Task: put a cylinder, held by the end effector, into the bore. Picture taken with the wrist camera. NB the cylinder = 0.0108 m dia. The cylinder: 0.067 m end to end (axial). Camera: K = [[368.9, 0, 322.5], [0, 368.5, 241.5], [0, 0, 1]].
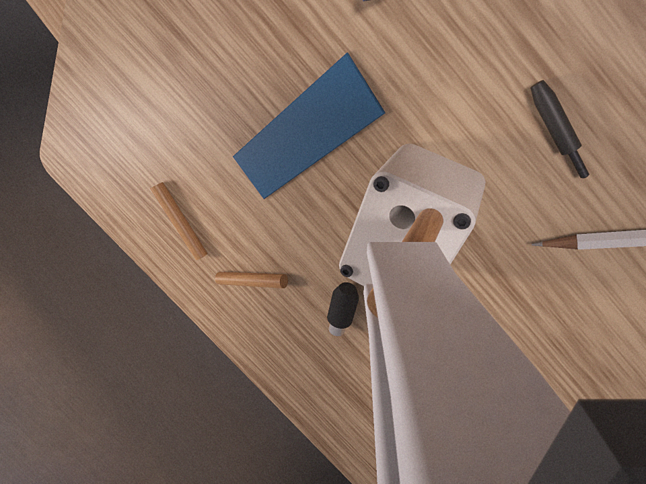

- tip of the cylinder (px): (430, 220)
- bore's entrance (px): (402, 217)
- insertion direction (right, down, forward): [0.43, -0.48, 0.76]
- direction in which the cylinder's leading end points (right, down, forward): [0.43, -0.40, 0.81]
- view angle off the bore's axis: 30 degrees
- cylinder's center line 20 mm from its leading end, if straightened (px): (419, 242)
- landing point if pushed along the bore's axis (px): (431, 218)
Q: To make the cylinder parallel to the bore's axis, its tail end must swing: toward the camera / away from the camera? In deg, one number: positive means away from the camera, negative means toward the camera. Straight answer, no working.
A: 5
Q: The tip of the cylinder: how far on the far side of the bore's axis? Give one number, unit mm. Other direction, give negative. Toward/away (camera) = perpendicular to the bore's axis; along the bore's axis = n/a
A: -6.0
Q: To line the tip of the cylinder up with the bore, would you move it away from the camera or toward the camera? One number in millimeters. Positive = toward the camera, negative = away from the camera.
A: -6.0
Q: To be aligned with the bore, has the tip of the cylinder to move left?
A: yes
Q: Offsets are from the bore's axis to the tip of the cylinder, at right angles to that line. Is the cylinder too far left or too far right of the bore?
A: right
